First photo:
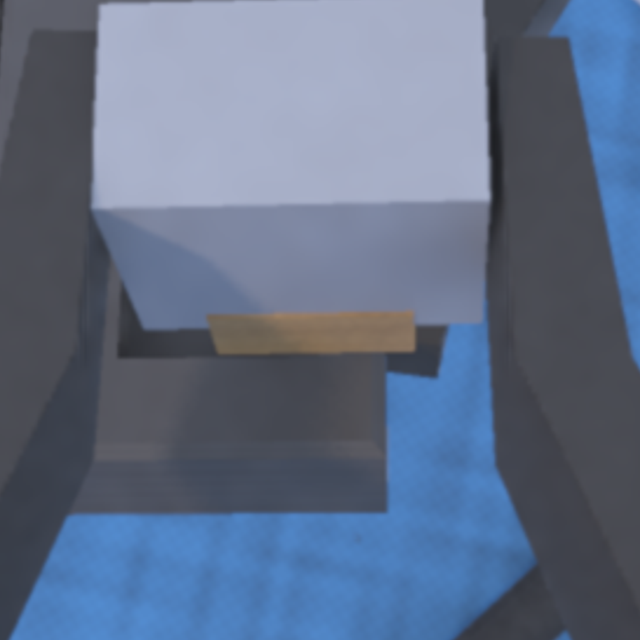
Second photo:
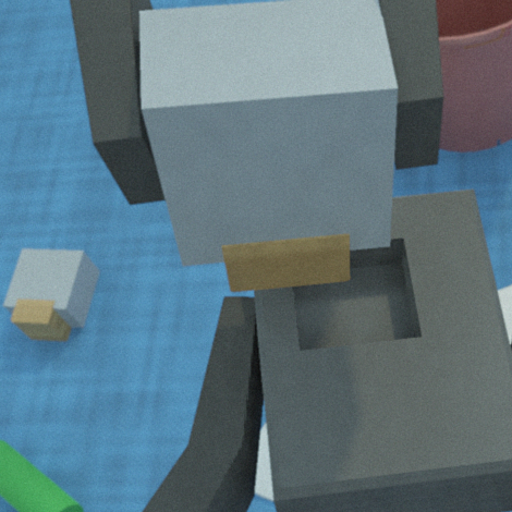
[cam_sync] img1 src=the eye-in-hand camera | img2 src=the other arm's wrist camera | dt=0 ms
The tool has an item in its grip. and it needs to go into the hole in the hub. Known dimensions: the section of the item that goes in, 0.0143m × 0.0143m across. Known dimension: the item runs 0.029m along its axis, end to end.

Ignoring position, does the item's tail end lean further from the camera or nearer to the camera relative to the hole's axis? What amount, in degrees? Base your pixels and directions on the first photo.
3° nearer
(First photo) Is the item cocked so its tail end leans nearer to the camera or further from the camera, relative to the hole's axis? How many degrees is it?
3° nearer
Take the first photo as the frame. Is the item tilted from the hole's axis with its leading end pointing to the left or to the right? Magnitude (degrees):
1° right
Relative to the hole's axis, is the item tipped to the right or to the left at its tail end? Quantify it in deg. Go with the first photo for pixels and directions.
1° left
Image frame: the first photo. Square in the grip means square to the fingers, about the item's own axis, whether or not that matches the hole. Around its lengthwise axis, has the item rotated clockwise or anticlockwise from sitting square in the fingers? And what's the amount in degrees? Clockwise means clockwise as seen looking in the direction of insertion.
1° anticlockwise
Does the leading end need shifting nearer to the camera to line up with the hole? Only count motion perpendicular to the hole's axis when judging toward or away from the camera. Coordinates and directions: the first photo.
no
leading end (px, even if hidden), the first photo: (317, 263)
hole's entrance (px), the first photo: (219, 264)
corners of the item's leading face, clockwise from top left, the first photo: (227, 180), (407, 176), (410, 349), (224, 352)
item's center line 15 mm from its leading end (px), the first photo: (304, 187)
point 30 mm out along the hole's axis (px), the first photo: (180, 84)
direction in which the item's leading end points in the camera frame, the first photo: [0.07, 0.36, 0.93]
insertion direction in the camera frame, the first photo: [0.05, 0.41, 0.91]
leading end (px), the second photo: (285, 242)
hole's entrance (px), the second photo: (353, 292)
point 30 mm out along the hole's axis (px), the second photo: (349, 129)
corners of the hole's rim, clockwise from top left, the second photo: (288, 249), (403, 237), (422, 336), (299, 350)
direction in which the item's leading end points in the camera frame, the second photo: [-0.03, 0.50, 0.87]
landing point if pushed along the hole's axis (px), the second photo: (290, 277)
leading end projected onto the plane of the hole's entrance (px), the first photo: (321, 302)
